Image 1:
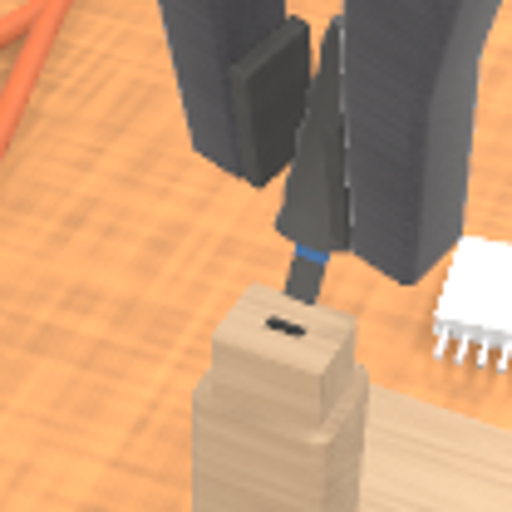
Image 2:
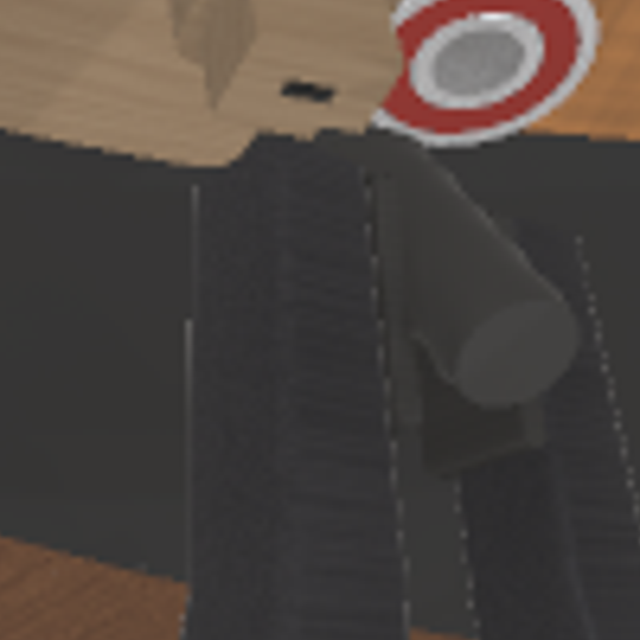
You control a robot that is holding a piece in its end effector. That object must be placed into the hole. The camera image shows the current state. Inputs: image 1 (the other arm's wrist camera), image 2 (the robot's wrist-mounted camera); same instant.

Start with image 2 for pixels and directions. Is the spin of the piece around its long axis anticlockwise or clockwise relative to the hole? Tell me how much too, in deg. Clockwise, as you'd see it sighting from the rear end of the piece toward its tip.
Unclear from this view: somewhere between 23° clockwise and 27° anticlockwise. A closer look or another angle would help.
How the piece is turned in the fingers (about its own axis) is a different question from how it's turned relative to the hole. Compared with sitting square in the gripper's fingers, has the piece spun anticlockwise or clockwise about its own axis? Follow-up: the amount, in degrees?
Can't tell exactly from this view: somewhere between 26° clockwise and 24° anticlockwise. I'd look again from closer, or from another side.
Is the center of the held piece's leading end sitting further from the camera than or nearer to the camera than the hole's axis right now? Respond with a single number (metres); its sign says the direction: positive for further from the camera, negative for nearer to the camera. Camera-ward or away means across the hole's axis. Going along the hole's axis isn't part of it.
+0.0007
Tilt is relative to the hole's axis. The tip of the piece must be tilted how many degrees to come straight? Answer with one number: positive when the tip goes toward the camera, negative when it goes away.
+16°
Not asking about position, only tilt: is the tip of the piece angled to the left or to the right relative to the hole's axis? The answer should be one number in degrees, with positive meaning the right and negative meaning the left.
-14
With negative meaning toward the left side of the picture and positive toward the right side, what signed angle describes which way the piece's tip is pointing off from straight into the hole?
-14°
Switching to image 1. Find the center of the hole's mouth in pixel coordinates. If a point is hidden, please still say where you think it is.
x=285, y=327
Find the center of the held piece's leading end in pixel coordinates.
x=299, y=299
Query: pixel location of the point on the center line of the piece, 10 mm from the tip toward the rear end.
x=321, y=217
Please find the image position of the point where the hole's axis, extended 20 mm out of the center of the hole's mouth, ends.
x=293, y=185
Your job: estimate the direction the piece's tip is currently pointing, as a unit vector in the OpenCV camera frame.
[-0.28, 0.90, 0.35]
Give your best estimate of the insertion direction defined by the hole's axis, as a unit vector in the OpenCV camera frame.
[-0.11, 0.76, 0.64]
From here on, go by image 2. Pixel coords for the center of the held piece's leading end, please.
x=335, y=134
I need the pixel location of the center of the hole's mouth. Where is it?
x=308, y=91
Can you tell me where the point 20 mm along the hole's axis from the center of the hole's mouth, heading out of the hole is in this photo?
x=357, y=284
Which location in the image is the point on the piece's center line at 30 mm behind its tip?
x=508, y=342
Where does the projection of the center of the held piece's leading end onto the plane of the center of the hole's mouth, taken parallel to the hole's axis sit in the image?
x=324, y=93
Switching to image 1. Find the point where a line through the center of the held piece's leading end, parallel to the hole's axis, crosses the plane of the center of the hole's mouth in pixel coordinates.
x=297, y=330
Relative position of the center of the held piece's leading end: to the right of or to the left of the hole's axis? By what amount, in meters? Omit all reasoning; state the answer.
right, 0.0013 m
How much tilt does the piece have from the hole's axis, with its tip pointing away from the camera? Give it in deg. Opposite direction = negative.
-18
